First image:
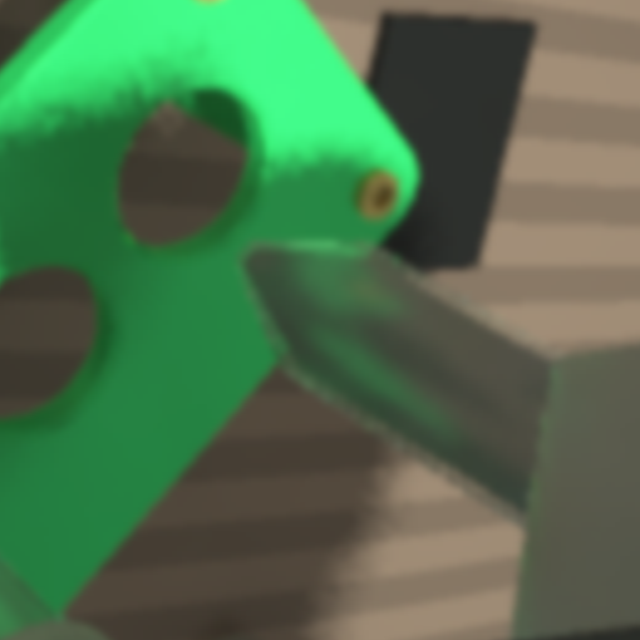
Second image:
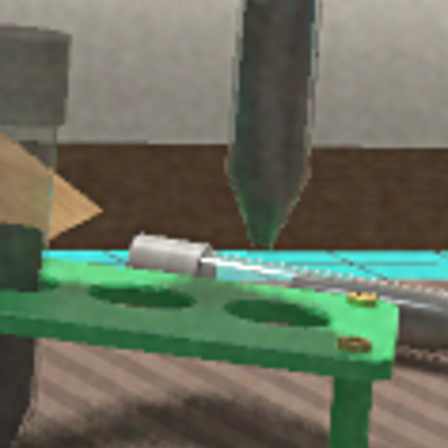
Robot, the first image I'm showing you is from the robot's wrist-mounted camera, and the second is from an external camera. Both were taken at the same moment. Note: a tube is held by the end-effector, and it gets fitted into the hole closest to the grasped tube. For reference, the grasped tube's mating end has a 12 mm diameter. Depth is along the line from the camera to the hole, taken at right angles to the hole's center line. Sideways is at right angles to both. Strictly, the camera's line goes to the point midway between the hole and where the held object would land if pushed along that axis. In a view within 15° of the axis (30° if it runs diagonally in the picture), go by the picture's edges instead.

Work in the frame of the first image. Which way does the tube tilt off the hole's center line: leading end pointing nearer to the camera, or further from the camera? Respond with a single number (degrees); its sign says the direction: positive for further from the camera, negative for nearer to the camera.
0

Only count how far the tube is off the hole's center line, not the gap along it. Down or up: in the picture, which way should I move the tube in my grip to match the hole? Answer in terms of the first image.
up

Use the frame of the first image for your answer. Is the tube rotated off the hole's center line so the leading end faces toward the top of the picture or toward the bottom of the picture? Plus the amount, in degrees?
0°

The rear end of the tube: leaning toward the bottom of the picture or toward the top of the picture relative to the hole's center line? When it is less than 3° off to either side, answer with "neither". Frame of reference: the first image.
neither
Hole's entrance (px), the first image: (197,176)
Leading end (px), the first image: (251,258)
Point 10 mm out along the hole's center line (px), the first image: (268,221)
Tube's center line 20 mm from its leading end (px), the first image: (415,363)
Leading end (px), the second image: (261,245)
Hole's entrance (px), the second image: (278,313)
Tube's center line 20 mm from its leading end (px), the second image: (271,111)
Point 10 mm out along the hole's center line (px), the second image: (283,246)
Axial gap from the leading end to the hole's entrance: 10.0 mm
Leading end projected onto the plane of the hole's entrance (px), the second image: (256,312)
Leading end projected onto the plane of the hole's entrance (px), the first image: (181,212)
